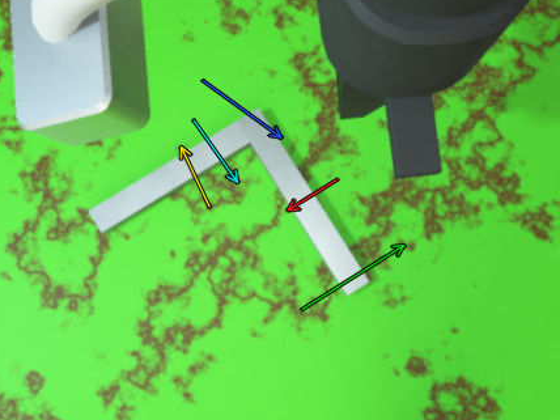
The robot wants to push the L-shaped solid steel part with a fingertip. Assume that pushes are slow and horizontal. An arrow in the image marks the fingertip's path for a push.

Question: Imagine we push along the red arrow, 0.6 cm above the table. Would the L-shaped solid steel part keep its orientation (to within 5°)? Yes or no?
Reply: No
